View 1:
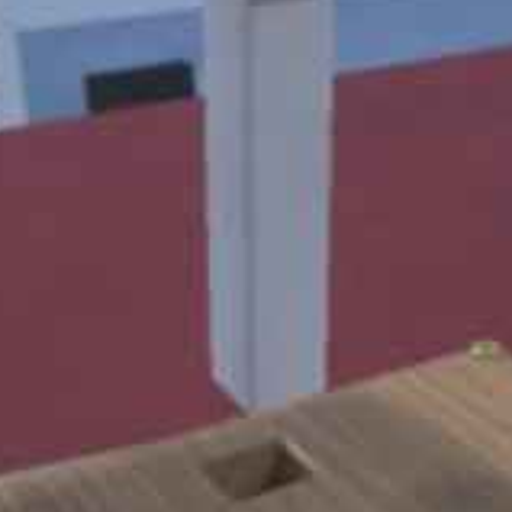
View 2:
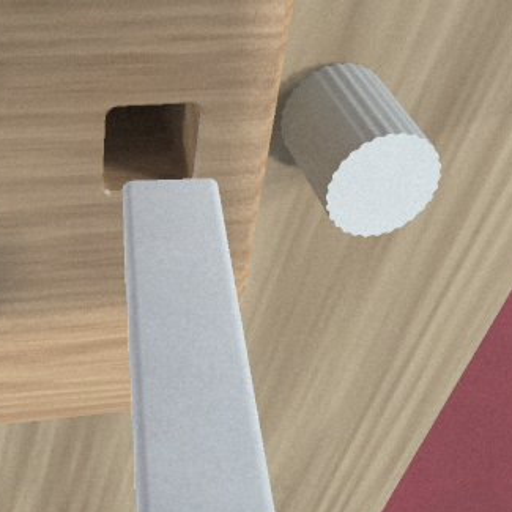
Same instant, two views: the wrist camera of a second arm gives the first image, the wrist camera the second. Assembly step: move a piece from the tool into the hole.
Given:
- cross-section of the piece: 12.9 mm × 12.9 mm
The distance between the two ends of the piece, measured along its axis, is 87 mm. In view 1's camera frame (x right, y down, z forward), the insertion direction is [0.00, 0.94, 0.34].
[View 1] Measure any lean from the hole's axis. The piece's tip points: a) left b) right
a
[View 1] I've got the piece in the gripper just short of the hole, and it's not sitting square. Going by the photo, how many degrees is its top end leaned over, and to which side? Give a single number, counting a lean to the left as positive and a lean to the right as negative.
-4°
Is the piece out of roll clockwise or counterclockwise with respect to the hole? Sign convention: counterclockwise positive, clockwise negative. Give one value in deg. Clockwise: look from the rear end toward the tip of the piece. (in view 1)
4
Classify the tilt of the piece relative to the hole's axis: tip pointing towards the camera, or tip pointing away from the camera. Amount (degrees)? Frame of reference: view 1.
9 degrees away
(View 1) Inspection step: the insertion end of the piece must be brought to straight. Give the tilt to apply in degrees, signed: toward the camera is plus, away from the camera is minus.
9°
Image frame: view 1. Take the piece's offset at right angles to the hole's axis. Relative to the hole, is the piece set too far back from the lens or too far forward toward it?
Too far back from the lens, 0.9 mm.
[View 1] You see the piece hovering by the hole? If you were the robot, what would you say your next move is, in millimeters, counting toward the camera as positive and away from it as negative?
+0.9 mm
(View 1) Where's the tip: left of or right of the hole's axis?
right
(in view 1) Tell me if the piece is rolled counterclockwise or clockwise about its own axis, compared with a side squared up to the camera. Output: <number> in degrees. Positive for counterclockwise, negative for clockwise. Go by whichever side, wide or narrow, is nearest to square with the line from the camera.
29
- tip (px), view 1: (268, 385)
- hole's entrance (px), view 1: (258, 468)
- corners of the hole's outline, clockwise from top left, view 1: (196, 463), (280, 437), (320, 473), (233, 501)
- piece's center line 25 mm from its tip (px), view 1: (268, 240)
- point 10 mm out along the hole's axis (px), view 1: (252, 409)
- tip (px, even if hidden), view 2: (169, 216)
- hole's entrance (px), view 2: (151, 150)
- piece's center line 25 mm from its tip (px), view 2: (181, 333)
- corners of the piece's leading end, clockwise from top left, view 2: (127, 182), (212, 180), (209, 249), (129, 251)
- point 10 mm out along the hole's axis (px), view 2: (166, 187)
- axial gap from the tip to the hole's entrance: 13.2 mm
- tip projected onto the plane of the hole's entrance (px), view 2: (149, 166)
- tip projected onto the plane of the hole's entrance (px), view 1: (274, 463)
